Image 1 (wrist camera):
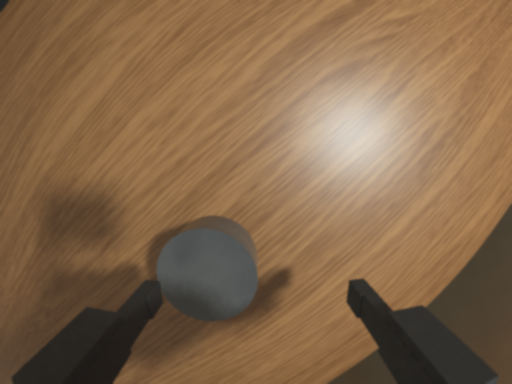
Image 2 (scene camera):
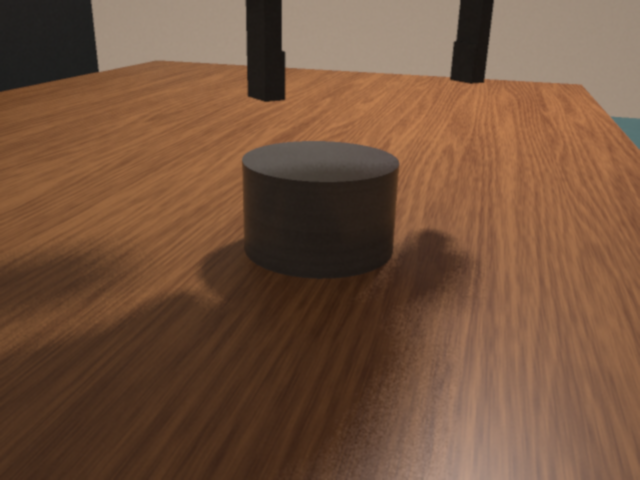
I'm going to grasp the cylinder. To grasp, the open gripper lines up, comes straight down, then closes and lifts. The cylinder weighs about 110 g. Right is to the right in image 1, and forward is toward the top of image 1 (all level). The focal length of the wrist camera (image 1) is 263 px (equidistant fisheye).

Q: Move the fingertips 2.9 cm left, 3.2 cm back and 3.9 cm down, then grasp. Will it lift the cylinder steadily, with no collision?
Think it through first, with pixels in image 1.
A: Open fingertips: (148, 302) and (284, 307)
Their height above the table: 2.6 cm
Way in: clear.
The fingers overlap it by 1.3 cm from their tips.
They meet a corner or a slope.
That's too steep for friction to hold.
Answer: No.

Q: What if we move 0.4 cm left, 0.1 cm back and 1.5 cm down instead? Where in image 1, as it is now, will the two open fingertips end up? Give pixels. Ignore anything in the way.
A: (163, 281) and (332, 281)

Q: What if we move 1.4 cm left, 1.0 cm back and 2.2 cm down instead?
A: (154, 288) and (312, 291)

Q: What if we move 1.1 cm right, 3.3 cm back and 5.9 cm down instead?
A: (205, 295) and (331, 292)
